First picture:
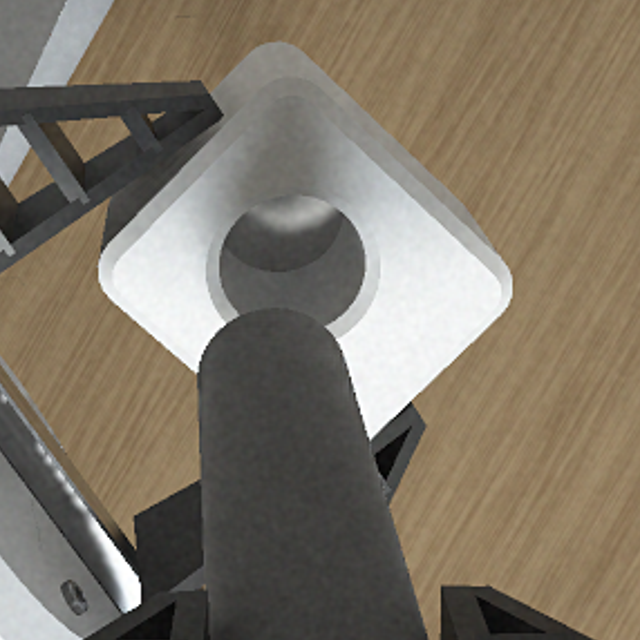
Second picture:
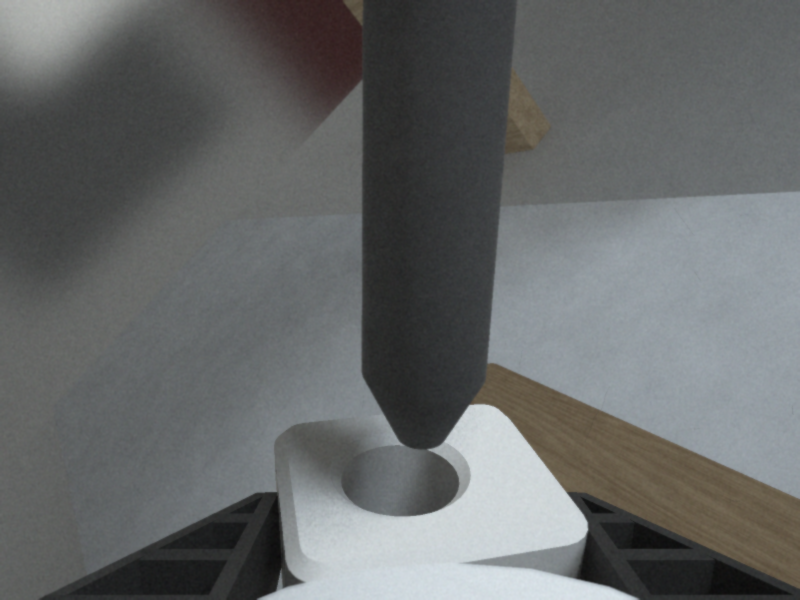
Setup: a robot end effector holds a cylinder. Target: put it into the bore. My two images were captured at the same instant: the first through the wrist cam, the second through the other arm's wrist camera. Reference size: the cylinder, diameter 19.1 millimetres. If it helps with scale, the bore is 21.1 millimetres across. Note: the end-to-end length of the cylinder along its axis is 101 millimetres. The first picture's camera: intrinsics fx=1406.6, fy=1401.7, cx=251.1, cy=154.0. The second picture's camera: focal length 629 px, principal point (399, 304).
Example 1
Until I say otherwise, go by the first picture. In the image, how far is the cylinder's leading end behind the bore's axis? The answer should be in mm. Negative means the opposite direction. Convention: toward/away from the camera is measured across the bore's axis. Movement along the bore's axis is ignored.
5.4

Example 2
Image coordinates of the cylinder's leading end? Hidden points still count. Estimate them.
(266, 344)

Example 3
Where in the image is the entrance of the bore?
(293, 270)

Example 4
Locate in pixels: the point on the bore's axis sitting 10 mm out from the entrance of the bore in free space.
(299, 294)

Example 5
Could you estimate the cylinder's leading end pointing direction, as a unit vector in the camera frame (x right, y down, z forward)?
[-0.05, -0.25, 0.97]

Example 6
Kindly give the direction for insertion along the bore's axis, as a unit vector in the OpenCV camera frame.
[-0.05, -0.25, 0.97]

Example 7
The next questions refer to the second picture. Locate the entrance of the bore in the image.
(400, 469)

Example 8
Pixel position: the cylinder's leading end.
(421, 435)

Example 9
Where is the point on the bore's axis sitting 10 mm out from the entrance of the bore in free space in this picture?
(401, 420)

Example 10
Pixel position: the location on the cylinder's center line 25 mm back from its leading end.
(427, 288)

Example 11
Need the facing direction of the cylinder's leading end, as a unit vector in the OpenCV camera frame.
[-0.02, 0.93, 0.35]

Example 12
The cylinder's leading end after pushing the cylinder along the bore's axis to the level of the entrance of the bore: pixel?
(418, 495)

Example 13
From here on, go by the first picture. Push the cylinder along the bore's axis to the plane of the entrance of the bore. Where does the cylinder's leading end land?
(261, 313)

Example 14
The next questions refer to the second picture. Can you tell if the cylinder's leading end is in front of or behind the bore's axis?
in front
